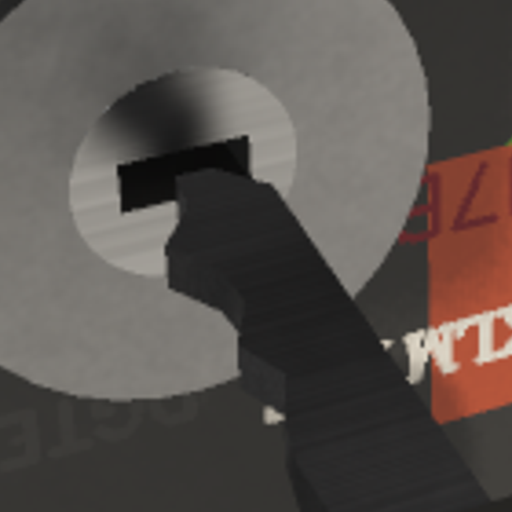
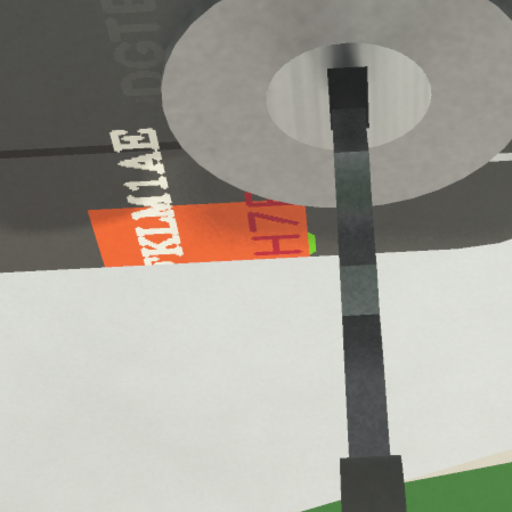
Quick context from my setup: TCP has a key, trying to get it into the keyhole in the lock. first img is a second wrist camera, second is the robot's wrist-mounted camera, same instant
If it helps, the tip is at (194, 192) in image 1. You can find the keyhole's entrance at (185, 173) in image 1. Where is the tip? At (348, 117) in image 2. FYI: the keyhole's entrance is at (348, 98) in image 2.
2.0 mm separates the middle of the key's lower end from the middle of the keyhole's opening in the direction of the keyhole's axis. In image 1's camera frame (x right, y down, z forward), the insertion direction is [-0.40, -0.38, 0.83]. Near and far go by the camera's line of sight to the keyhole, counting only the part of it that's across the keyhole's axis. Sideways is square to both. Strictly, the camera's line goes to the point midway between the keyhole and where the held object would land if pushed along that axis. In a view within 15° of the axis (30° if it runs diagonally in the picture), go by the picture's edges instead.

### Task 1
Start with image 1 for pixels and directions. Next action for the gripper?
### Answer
It's lined up and straight, so slide it straight in.
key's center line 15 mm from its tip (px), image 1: (289, 344)
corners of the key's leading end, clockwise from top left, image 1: (174, 176), (211, 167), (214, 208), (177, 217)
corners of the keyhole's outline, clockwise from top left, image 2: (326, 67), (367, 65), (369, 127), (330, 129)
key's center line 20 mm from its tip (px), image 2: (362, 341)
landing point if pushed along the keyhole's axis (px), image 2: (347, 97)
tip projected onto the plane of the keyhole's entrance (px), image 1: (183, 175)
